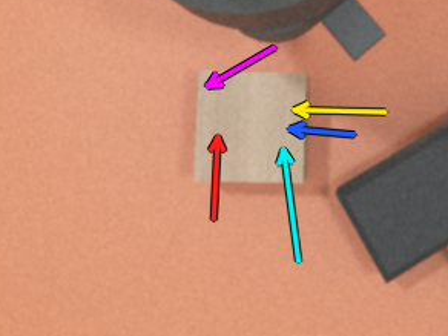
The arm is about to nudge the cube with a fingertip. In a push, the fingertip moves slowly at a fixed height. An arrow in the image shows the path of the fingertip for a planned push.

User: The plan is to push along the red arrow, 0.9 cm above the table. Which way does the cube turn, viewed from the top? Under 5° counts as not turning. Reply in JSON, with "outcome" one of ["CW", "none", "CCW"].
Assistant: {"outcome": "CW"}
